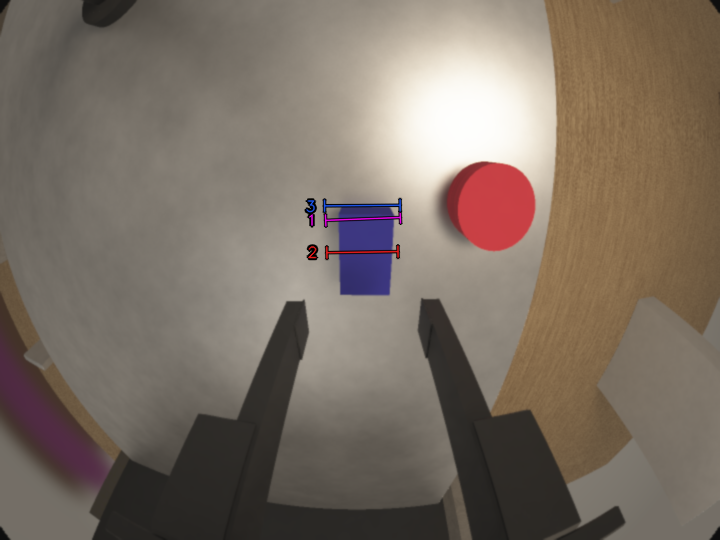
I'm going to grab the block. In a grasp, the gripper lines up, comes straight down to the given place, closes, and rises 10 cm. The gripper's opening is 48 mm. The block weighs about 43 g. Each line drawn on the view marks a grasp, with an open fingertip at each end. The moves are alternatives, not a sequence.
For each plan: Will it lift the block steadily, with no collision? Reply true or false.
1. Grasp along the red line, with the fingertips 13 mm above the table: true
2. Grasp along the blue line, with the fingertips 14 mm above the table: true
